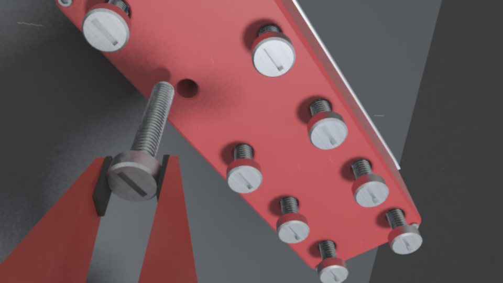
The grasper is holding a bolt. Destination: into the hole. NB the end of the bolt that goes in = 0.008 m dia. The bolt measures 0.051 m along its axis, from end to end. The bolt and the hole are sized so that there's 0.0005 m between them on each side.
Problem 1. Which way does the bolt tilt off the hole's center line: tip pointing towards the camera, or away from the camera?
towards

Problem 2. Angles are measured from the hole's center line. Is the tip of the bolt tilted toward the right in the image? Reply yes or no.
yes

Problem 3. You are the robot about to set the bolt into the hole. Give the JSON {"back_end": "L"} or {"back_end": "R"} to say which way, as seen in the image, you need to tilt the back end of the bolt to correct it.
{"back_end": "R"}

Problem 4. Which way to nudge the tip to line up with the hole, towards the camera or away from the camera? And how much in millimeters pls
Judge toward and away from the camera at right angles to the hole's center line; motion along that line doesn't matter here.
away, 5.6 mm

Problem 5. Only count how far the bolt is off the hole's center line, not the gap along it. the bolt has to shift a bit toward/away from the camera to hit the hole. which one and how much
away, 5.6 mm

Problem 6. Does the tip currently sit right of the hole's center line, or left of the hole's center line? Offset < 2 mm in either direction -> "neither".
left

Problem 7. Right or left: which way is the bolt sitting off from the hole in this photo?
left
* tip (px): (164, 90)
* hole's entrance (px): (187, 89)
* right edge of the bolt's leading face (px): (174, 92)
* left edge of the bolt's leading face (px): (153, 87)
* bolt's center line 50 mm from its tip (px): (133, 181)
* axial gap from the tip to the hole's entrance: 13.4 mm
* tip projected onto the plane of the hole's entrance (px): (168, 73)
